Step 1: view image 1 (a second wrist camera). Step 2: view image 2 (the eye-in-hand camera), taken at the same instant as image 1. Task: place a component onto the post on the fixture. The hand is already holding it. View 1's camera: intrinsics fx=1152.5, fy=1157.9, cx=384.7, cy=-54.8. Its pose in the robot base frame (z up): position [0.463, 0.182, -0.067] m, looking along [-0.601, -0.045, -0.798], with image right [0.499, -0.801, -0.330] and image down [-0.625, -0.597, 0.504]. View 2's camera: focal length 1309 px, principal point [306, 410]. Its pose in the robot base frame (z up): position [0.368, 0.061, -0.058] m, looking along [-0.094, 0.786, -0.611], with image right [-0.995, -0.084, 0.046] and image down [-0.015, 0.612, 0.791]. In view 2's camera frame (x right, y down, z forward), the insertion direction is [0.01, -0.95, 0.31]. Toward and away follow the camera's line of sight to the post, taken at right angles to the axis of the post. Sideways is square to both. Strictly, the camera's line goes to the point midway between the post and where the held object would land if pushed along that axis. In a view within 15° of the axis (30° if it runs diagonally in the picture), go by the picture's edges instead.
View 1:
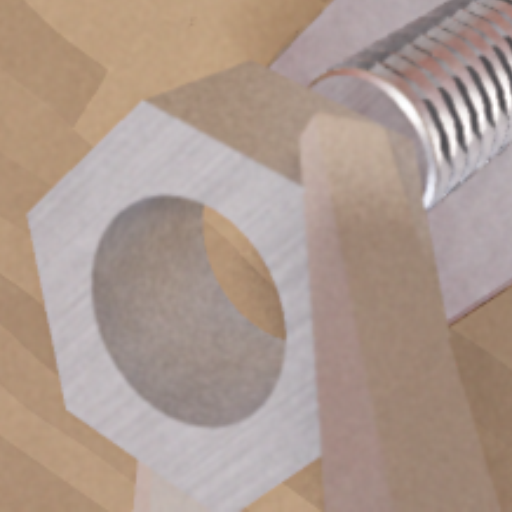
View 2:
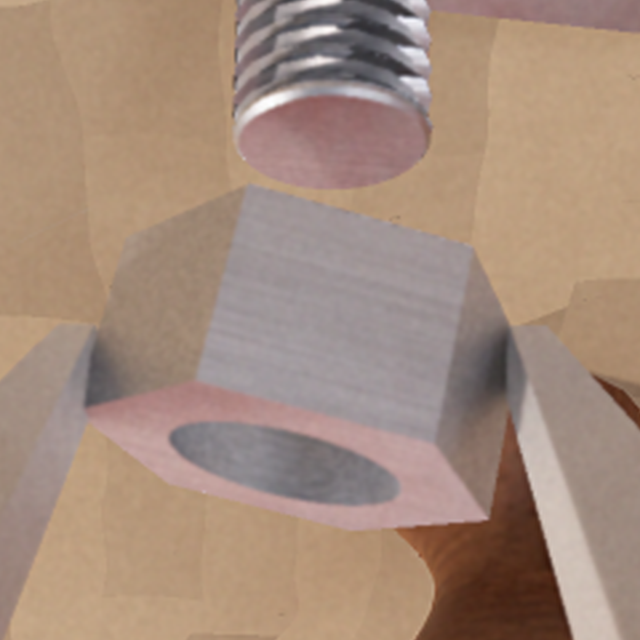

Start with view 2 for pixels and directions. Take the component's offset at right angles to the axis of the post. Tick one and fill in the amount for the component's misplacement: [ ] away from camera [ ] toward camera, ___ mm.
Toward camera, 4.3 mm
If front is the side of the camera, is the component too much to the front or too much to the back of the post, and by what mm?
Too much to the front, 4.3 mm.
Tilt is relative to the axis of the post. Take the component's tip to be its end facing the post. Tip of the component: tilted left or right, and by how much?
Right by 11.9°
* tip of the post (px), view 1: [360, 152]
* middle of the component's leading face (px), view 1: [288, 243]
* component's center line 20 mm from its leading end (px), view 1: [186, 310]
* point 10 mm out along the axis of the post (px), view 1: [314, 183]
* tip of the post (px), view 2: [332, 145]
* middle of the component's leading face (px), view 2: [326, 290]
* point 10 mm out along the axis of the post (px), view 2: [331, 223]
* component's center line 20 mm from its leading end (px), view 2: [285, 462]
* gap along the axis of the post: 20.1 mm
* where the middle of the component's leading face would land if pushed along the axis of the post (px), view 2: [327, 126]
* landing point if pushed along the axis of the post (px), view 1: [384, 172]
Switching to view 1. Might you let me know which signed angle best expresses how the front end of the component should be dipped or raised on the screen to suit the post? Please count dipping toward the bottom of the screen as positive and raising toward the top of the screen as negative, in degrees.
-1.8°
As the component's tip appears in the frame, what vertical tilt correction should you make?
Tip tilted up
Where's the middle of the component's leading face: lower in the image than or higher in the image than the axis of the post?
lower
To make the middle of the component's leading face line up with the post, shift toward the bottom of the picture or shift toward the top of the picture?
up
